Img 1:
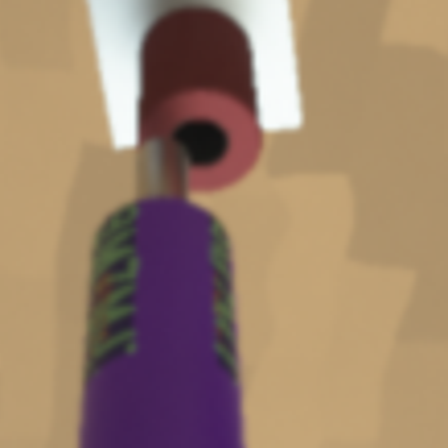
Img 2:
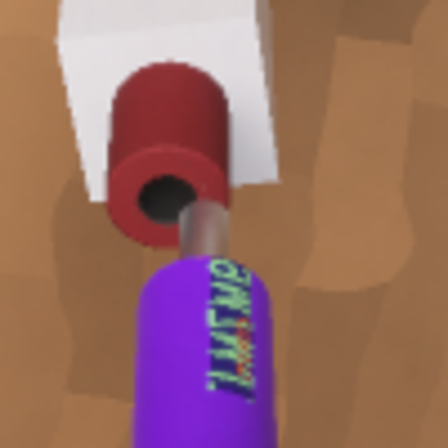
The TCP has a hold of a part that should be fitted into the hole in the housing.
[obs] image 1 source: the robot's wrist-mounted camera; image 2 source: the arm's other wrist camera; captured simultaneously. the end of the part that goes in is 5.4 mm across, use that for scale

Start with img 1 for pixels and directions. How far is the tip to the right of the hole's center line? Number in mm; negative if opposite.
-4
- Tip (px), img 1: (161, 158)
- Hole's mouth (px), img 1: (199, 143)
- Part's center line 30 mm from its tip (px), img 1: (161, 363)
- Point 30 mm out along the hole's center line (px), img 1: (207, 340)
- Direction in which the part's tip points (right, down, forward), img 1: [0.00, -0.47, 0.88]
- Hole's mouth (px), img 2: (167, 200)
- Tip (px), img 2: (204, 219)
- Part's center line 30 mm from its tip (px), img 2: (204, 406)
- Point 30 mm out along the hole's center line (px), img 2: (162, 382)
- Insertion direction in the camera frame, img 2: [-0.03, -0.59, 0.81]
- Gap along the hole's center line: 3 mm
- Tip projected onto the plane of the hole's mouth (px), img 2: (204, 202)
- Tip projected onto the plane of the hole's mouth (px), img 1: (161, 141)

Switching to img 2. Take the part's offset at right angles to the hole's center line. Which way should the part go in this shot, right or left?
It should go left.
